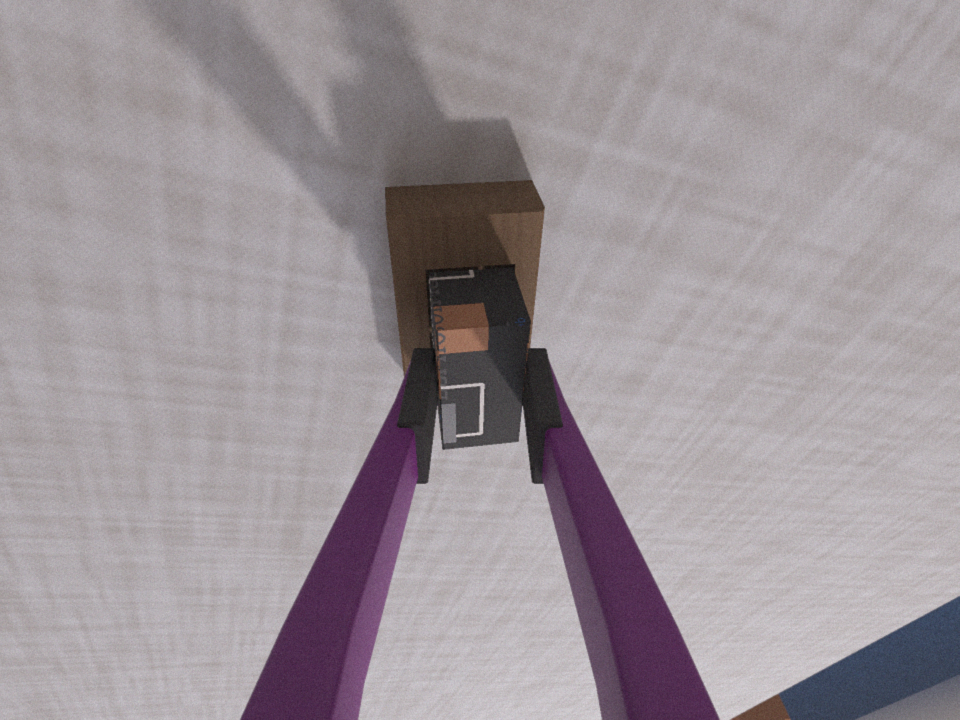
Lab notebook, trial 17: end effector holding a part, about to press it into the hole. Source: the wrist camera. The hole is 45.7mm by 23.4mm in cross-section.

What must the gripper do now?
It's lined up and straight, so push it straight in.
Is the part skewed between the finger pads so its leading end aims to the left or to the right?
left
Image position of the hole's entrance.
(470, 334)
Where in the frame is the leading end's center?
(470, 334)
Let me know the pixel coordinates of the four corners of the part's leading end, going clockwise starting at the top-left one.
(428, 272), (512, 266), (504, 385), (435, 391)
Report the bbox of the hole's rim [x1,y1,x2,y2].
[425, 263, 515, 393]
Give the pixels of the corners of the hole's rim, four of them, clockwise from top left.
(425, 269), (515, 263), (506, 386), (433, 393)
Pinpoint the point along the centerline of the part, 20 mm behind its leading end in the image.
(480, 384)
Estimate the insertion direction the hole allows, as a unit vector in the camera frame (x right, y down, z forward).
[-0.14, -0.68, 0.72]
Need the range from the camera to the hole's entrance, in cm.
15.6 cm
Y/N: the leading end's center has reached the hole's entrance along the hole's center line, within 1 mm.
yes
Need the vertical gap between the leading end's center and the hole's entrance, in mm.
0.3 mm
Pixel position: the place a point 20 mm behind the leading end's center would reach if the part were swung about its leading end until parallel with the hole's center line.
(480, 384)
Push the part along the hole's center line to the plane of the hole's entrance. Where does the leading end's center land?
(470, 333)
